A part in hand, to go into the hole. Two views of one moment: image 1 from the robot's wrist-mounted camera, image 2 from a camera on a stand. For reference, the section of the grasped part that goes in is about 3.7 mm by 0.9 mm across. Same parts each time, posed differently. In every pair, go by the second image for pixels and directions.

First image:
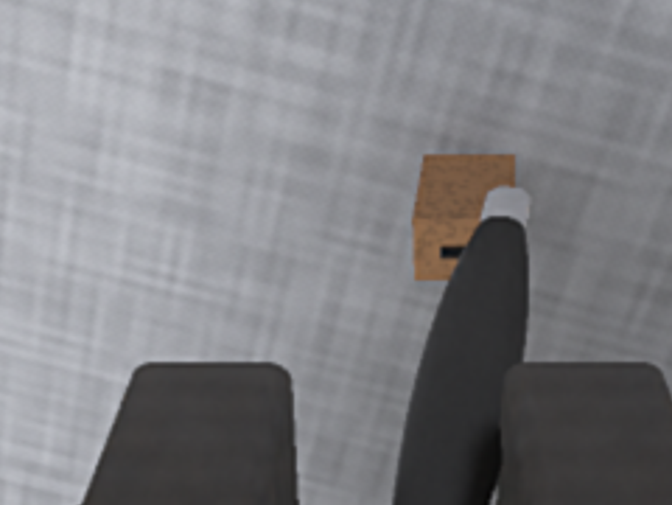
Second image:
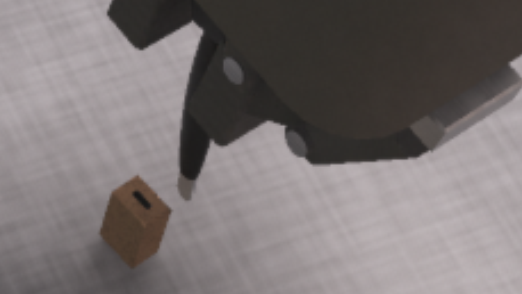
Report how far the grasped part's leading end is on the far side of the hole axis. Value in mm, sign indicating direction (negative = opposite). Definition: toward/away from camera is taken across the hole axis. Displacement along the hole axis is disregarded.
3
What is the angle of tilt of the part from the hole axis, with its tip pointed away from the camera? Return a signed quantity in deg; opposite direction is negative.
-2
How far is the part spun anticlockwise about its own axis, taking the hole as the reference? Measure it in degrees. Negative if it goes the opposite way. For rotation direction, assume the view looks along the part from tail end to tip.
-2
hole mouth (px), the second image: (142, 199)
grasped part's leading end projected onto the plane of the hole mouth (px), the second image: (183, 198)

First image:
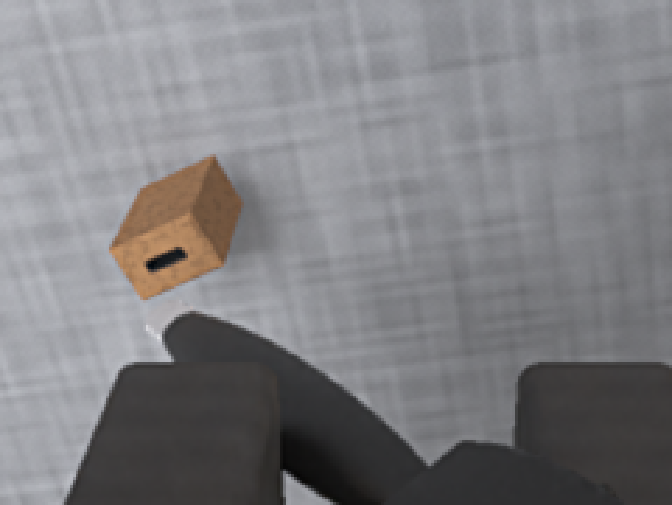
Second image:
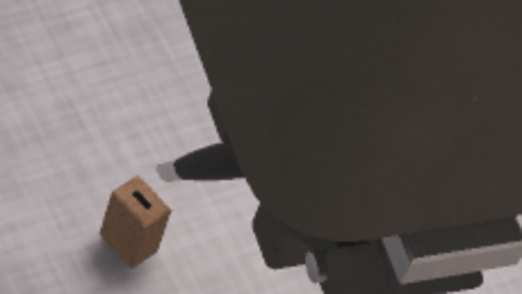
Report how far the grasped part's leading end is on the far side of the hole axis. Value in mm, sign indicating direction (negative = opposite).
-1
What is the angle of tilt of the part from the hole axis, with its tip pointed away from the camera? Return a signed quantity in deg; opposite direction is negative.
19
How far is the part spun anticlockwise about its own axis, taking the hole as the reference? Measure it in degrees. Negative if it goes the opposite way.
-1
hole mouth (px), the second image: (142, 199)
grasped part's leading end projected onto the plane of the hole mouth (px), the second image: (148, 205)

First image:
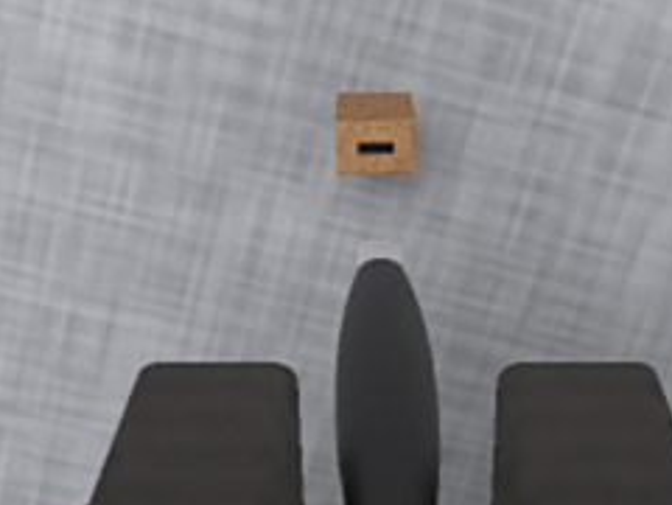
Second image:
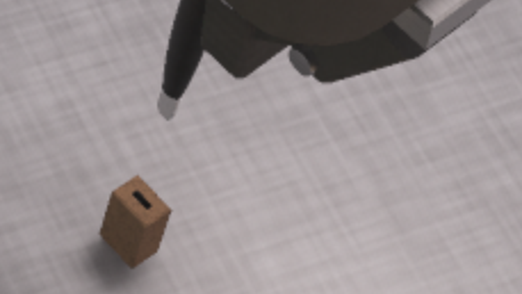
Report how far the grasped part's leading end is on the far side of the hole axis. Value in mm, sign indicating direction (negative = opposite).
-1
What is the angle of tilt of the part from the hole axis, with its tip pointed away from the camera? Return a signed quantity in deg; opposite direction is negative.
0
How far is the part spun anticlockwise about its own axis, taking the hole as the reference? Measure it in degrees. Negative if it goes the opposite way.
0
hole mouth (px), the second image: (142, 199)
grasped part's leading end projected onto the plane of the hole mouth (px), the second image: (136, 203)
